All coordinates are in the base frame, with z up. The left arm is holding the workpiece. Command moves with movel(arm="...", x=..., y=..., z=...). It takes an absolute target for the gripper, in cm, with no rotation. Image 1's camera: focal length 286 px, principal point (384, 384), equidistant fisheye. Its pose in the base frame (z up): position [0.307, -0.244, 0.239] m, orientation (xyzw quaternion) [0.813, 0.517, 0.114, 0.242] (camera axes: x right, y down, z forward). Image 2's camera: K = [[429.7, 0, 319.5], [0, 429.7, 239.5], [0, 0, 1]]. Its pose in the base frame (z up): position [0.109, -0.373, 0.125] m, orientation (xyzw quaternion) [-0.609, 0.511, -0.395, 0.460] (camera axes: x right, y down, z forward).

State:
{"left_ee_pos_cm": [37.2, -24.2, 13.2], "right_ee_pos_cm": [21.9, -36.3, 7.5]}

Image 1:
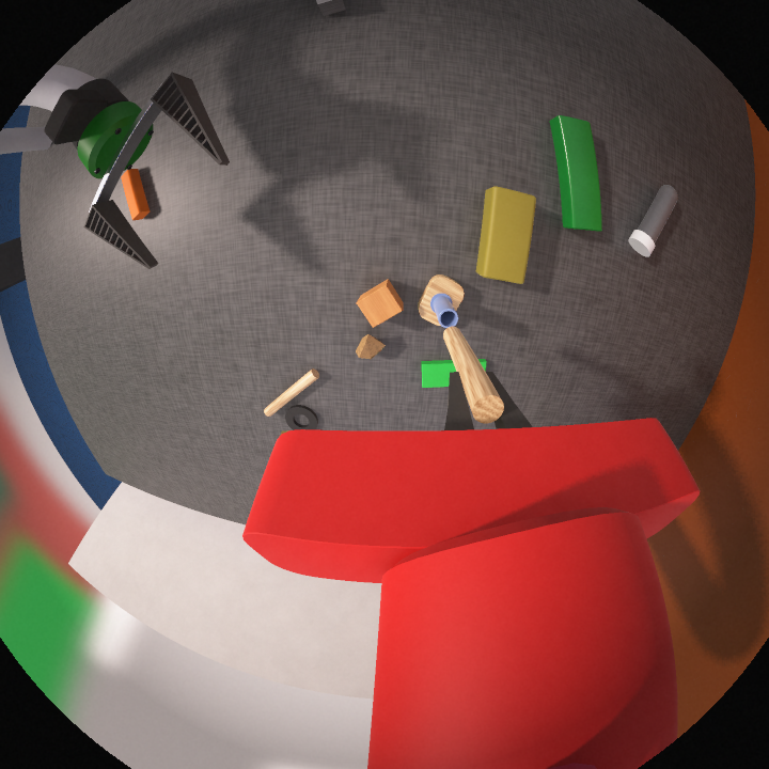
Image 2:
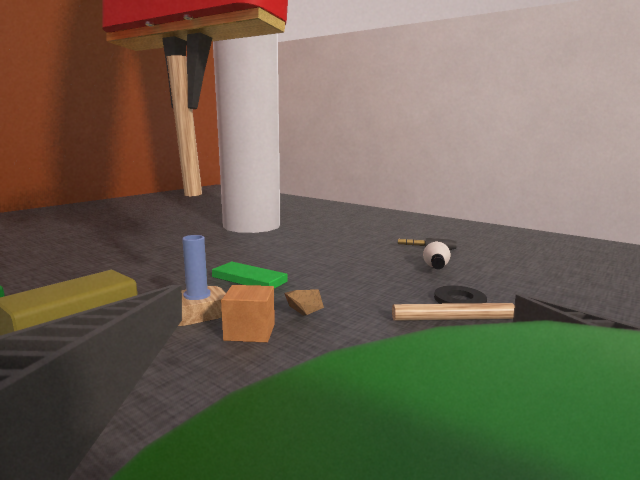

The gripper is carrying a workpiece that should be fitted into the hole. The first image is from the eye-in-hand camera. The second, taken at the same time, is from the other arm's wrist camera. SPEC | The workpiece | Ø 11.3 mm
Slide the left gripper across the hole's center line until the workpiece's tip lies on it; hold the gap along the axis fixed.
movel(arm="left", x=37.2, y=-24.0, z=13.2)

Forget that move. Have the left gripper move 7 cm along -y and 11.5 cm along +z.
movel(arm="left", x=37.2, y=-31.2, z=24.7)
